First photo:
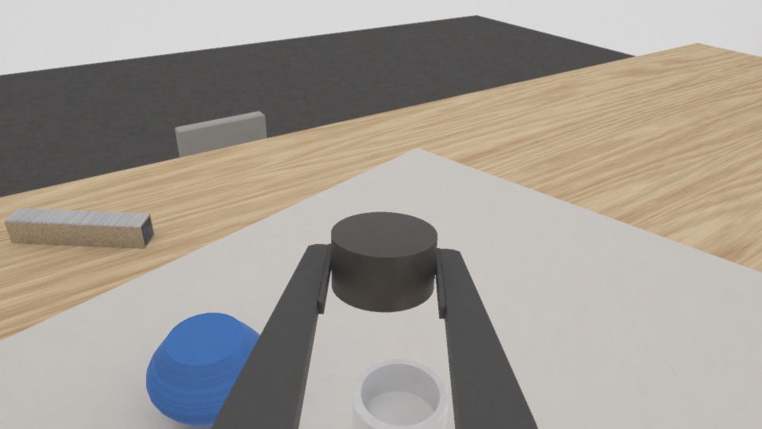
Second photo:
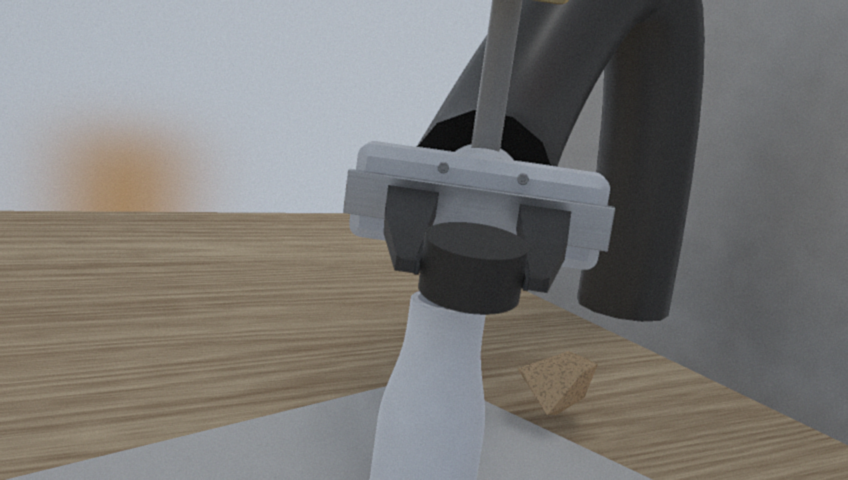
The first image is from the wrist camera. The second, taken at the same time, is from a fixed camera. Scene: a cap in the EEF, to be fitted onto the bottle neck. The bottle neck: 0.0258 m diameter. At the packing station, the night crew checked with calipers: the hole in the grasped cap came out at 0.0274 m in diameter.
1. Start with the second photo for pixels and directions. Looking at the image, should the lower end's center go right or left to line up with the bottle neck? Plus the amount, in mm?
left, 5.8 mm

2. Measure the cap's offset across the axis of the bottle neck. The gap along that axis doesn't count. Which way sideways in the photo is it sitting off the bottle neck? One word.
right

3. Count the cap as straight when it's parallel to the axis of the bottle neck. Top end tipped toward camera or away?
toward

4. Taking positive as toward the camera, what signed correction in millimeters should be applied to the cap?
-31.0 mm

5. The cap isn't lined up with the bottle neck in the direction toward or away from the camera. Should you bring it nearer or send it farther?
Farther

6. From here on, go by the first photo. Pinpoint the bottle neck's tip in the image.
(400,392)

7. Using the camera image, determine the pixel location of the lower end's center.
(382,284)

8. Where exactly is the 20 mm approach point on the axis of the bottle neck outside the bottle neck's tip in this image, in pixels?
(403,336)

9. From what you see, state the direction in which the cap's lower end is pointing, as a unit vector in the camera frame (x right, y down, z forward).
[-0.03, 0.92, 0.39]

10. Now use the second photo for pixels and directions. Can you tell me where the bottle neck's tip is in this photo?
(449,300)

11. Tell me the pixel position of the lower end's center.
(468,293)

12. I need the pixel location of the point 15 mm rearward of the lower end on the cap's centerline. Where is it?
(475,247)

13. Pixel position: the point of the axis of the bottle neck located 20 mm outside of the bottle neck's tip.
(457,243)

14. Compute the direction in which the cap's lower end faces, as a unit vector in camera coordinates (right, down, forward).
[-0.13, 0.93, 0.34]

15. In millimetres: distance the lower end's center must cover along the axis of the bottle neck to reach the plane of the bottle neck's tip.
12.0 mm

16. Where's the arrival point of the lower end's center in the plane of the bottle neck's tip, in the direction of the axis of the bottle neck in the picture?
(462,330)

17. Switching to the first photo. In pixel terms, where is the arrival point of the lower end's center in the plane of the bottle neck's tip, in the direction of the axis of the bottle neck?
(381,315)

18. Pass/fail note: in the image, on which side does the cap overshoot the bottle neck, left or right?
Left

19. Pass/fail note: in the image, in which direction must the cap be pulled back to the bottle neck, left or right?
Right
